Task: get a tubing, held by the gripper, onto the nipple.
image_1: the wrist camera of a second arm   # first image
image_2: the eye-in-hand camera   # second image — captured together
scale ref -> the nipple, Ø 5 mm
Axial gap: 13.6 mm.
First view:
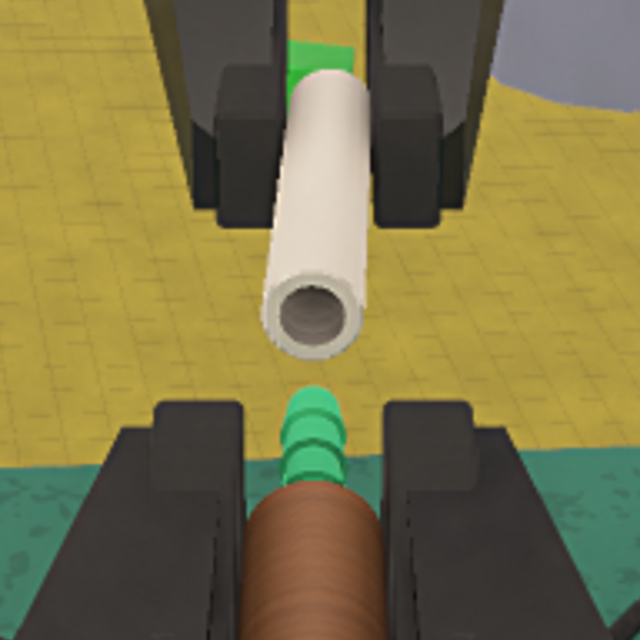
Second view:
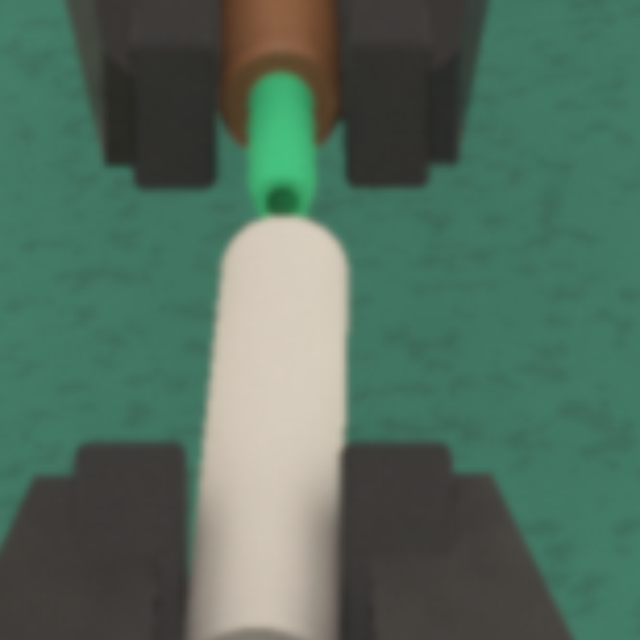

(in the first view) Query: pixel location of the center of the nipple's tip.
[313, 409]
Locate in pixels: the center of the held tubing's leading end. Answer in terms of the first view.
[312, 316]
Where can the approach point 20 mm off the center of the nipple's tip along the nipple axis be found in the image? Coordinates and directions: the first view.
[313, 293]
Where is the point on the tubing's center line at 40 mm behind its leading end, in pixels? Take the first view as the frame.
[328, 138]
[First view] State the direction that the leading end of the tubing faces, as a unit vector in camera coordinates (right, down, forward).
[-0.04, 0.38, -0.92]
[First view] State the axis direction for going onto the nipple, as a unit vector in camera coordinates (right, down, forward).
[0.00, 0.40, -0.92]
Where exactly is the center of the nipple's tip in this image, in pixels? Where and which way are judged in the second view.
[282, 202]
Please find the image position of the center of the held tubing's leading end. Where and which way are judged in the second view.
[284, 270]
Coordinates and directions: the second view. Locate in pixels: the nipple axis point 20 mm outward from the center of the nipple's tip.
[284, 329]
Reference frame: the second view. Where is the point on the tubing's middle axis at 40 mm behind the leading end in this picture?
[263, 604]
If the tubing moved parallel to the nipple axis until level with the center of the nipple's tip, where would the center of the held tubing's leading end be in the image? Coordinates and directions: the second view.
[283, 187]
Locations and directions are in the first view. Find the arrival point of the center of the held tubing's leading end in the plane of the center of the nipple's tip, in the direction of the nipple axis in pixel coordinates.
[312, 396]
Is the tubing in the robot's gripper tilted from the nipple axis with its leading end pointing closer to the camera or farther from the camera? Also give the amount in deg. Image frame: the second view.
closer, 1°
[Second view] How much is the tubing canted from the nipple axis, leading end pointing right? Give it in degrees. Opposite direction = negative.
2
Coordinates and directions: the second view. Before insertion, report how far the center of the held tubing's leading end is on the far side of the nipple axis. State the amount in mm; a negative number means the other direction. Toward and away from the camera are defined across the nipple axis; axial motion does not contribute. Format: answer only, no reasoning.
-1.1
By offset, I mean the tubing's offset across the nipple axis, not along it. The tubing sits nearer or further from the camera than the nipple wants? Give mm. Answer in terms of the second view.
Nearer, 1.1 mm.
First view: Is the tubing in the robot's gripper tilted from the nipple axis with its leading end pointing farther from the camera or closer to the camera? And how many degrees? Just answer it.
closer, 1°
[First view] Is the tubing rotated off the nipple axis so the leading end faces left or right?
left
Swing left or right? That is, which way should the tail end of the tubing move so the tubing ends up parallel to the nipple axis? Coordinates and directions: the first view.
left
